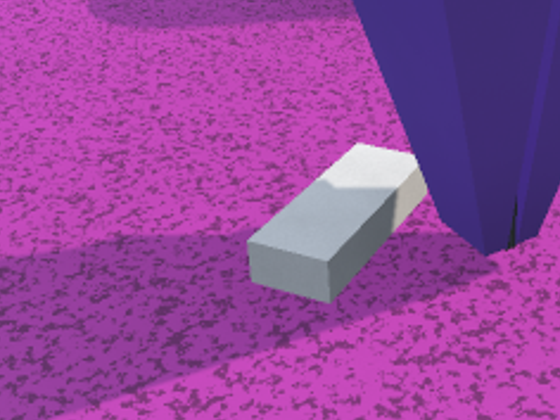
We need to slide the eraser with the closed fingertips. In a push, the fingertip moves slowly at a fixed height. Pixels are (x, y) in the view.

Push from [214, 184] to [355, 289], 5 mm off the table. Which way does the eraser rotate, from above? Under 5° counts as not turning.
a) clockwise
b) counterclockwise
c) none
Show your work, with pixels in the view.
In the view, it goes mostly right.
The center of mass is at [345, 215].
The push's line passes below the center of mass.
Pushing right, below the center of mass, turns it counterclockwise.
Answer: b
